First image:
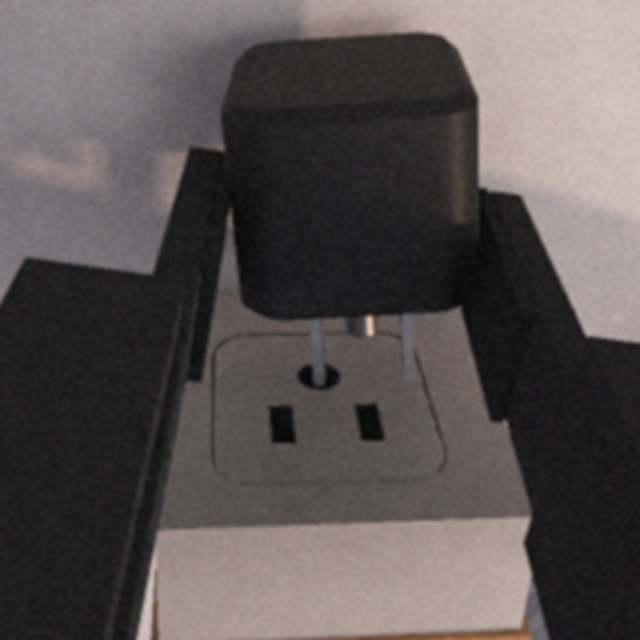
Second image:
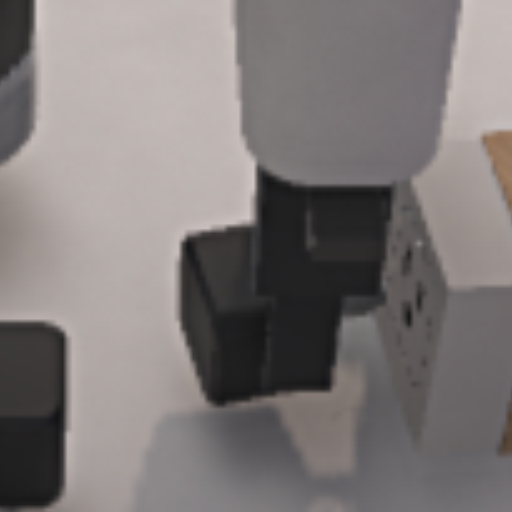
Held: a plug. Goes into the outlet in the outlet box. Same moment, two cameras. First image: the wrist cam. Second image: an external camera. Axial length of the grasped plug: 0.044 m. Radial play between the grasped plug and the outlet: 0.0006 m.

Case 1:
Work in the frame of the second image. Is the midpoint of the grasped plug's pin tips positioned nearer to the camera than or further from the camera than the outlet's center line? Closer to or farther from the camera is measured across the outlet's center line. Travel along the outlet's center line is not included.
further

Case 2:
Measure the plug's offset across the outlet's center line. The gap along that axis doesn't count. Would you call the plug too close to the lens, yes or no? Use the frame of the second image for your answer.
No

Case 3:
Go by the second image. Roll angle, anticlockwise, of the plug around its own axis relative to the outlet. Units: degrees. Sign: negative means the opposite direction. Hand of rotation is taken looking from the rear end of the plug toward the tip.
-6

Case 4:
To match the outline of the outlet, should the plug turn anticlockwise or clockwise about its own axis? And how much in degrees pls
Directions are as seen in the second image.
6 degrees anticlockwise

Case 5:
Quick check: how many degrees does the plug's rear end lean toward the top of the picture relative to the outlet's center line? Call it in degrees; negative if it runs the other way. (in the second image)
-7

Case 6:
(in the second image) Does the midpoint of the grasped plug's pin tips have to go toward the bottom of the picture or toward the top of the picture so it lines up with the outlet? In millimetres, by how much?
2.6 mm down

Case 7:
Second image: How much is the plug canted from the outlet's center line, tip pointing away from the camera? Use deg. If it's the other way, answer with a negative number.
+2

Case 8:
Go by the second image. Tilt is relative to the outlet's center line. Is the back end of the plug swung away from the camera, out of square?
No

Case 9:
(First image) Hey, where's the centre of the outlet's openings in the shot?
[322, 400]

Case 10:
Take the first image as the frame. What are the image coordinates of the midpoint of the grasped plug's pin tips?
[362, 352]

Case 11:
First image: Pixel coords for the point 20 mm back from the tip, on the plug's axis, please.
[355, 231]

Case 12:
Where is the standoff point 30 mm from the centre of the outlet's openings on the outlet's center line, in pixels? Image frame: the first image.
[331, 223]

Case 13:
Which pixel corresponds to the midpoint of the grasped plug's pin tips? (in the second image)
[375, 287]

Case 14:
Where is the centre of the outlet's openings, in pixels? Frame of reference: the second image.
[410, 296]

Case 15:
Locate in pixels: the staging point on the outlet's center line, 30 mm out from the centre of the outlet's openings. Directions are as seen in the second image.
[285, 304]

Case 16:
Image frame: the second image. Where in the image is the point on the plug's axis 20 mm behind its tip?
[294, 303]

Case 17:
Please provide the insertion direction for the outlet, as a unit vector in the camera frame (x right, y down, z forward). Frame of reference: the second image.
[0.96, -0.07, 0.26]

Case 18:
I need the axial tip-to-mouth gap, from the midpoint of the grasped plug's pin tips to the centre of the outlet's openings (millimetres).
6.8

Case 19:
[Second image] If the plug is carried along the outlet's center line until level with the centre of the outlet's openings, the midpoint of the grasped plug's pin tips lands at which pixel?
[403, 285]

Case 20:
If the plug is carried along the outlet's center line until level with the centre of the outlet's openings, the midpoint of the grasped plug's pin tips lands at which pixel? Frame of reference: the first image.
[360, 389]

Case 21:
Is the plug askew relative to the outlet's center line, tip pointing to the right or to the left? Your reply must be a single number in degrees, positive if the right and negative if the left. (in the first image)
+6
